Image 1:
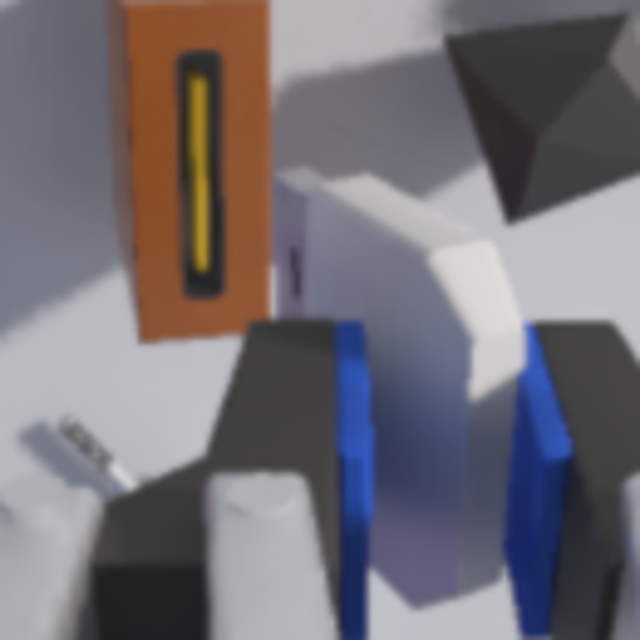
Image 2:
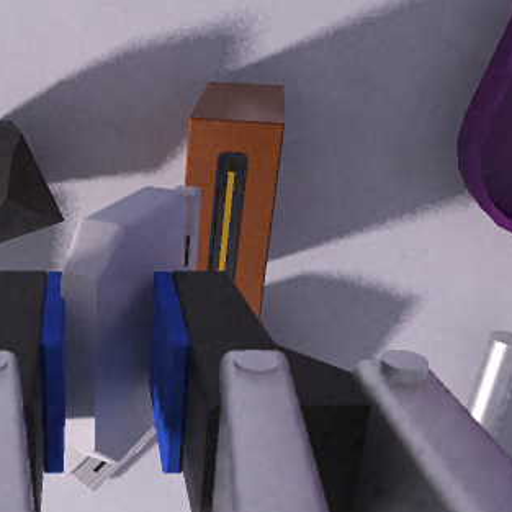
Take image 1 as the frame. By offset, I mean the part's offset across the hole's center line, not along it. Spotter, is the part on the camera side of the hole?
No
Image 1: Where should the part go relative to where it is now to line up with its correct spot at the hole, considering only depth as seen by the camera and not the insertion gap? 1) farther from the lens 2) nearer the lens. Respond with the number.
2
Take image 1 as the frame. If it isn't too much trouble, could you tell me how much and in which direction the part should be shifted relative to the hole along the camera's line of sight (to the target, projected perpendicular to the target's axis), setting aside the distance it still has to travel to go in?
5 mm toward the camera
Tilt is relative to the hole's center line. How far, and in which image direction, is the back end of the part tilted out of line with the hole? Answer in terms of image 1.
16.3° to the right
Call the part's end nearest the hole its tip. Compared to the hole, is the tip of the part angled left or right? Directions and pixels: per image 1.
Left.
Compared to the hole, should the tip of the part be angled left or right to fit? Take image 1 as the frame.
Right.
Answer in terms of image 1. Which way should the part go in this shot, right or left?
It should go left.
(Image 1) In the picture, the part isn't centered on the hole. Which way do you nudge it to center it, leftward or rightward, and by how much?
Leftward, 3 mm
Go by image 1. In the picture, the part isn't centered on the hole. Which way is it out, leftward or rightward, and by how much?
Rightward, 3 mm
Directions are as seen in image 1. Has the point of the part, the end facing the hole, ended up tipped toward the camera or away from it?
Toward the camera
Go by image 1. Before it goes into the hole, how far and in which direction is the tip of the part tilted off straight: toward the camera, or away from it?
6.4° toward the camera
